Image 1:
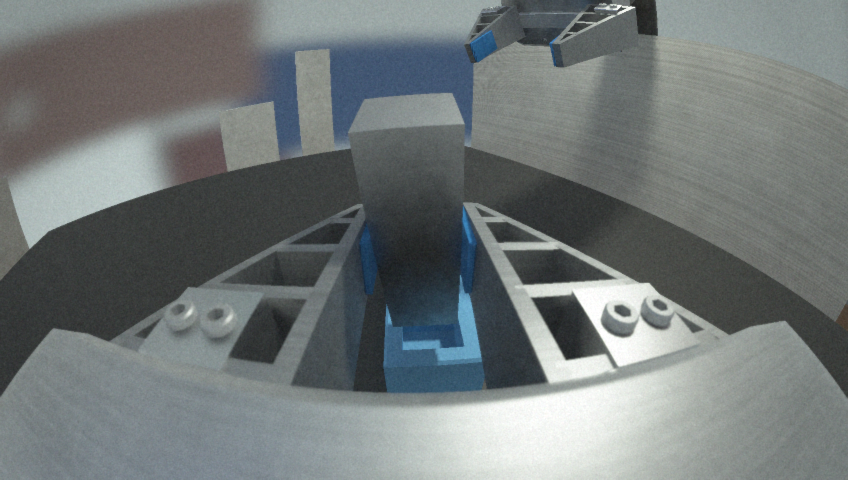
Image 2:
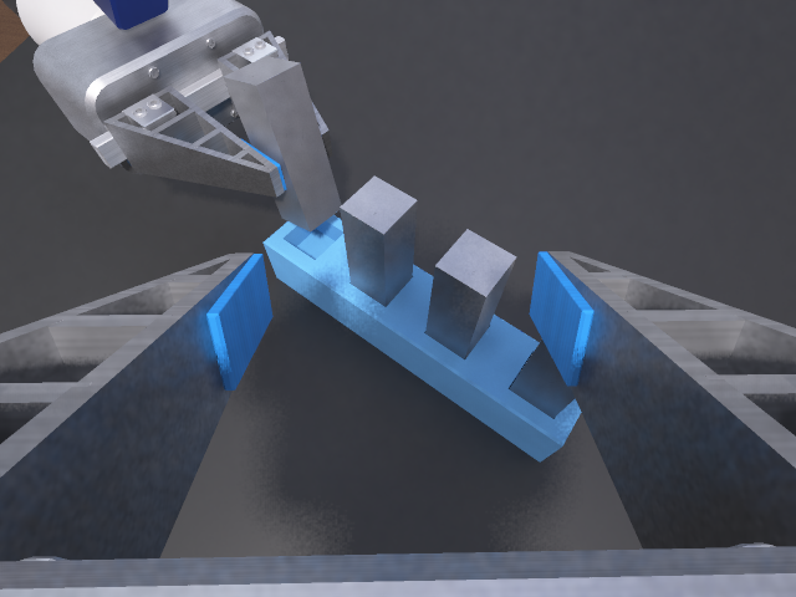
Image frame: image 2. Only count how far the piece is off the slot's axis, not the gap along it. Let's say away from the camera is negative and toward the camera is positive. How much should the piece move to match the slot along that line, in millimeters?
+2 mm
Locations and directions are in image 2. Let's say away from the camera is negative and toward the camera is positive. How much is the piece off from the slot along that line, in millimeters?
-2 mm
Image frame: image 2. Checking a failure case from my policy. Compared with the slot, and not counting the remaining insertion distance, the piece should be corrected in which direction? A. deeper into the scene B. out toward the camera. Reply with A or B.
B
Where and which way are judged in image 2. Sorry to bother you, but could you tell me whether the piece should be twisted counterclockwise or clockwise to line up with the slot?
Counterclockwise
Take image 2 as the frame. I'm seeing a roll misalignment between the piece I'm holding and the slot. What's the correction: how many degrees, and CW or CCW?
3° CCW
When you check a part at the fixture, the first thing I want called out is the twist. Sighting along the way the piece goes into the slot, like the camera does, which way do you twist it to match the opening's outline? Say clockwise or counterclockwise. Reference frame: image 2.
counterclockwise
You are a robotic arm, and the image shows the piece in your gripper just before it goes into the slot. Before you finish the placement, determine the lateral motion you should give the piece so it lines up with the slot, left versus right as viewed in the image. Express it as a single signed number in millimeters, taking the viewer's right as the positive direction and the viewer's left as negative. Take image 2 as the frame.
-2 mm
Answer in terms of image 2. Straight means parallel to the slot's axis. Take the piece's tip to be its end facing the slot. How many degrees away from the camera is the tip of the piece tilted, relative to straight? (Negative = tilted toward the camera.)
-14°
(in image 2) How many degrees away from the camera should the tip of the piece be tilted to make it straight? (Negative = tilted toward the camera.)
14°
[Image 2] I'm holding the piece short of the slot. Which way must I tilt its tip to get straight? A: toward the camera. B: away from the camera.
B
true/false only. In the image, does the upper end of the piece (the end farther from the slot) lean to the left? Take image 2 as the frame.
true
